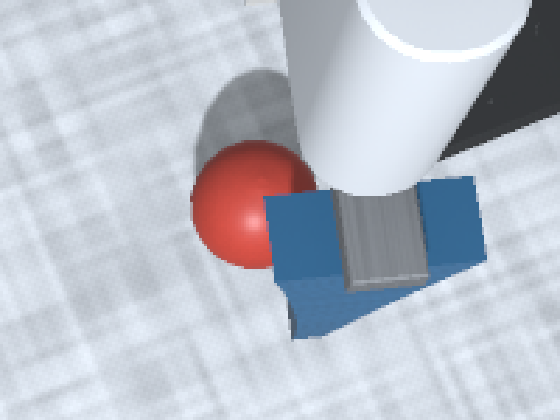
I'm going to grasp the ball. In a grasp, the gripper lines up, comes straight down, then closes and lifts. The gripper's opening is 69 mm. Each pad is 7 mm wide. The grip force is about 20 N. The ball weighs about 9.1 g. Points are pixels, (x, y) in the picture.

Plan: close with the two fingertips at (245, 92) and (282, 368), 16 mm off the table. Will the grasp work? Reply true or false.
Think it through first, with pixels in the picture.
Way in: clear.
The fingers overlap it by 14 mm from their tips.
Width at the pads: 29 mm
Once gripped, the pads press on it about 10° from head-on.
Weight: about 9.1 g
Center of mass: (254, 204), 1 mm horizontally from the middle of where it's gripped
The pads can hold that.
Answer: true
